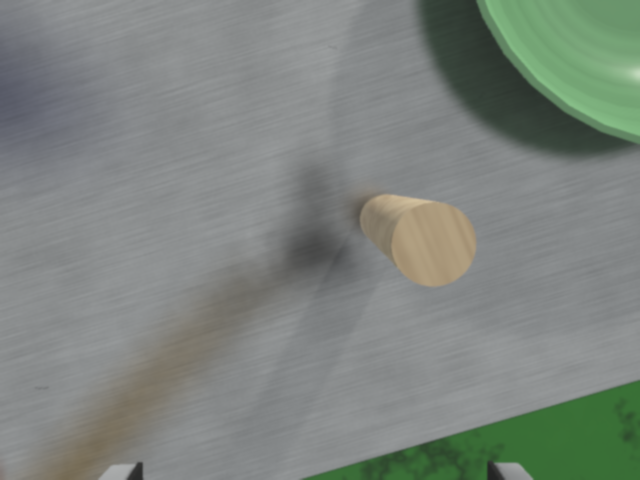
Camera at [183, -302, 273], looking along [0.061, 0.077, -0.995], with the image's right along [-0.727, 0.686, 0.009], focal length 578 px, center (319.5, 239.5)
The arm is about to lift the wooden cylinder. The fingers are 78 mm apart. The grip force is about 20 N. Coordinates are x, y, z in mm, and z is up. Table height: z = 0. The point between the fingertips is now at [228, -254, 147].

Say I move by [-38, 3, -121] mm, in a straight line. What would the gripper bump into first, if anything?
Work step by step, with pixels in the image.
Path of the gripper's tip: [315, 475] to [385, 281]
Height above the table: 147 mm to 27 mm
Nothing is in the way.
Answer: Nothing
